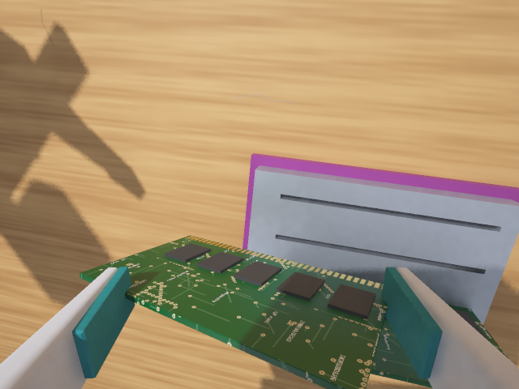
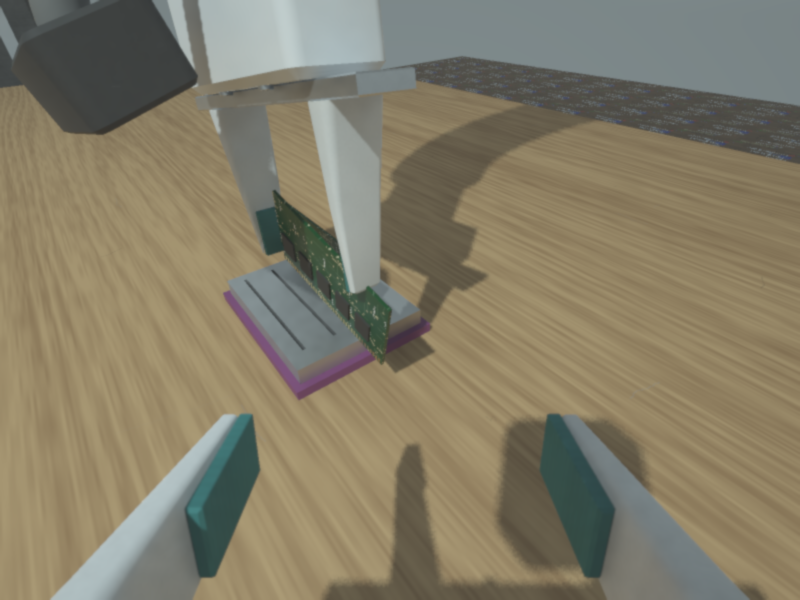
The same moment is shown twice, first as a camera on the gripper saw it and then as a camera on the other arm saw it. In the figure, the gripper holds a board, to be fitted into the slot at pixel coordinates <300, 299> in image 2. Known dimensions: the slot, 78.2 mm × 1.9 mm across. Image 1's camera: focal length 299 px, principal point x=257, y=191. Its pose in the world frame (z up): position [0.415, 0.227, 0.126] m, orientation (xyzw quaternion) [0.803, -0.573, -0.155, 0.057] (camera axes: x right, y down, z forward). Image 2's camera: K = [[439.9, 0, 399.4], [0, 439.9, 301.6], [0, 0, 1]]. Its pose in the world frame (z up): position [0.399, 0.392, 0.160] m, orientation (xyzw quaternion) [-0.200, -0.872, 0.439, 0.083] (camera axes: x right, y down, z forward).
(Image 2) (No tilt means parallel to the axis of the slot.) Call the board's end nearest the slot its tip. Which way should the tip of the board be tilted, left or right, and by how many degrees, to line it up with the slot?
Right, 2 degrees
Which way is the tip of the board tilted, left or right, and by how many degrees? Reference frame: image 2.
Left, 2 degrees
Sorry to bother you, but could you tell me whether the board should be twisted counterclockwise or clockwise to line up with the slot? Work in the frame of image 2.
Clockwise
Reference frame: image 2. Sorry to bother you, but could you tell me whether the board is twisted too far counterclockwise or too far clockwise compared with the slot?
Counterclockwise
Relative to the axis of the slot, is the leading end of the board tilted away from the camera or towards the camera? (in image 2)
away
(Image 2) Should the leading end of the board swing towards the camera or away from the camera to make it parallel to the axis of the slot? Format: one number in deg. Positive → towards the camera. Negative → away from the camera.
21
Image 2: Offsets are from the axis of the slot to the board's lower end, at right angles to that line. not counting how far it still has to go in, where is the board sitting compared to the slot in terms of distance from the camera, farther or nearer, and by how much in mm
nearer, 34.6 mm
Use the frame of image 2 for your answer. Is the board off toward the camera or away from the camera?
toward the camera
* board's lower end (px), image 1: x=273, y=258
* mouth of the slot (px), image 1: x=375, y=253
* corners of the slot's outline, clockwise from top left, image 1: x=279, y=234, x=481, y=269, x=480, y=273, x=278, y=239
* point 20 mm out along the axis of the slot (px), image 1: x=386, y=282
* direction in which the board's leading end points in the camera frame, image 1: [0.49, -0.11, 0.86]
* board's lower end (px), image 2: x=331, y=307
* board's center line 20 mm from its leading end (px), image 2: x=329, y=283
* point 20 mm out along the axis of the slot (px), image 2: x=294, y=269
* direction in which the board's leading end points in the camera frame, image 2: [-0.10, 0.55, 0.83]
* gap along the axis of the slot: 16.2 mm
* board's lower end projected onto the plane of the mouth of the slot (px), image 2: x=335, y=332
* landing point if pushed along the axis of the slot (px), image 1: x=278, y=239
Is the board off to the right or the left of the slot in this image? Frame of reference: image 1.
The left
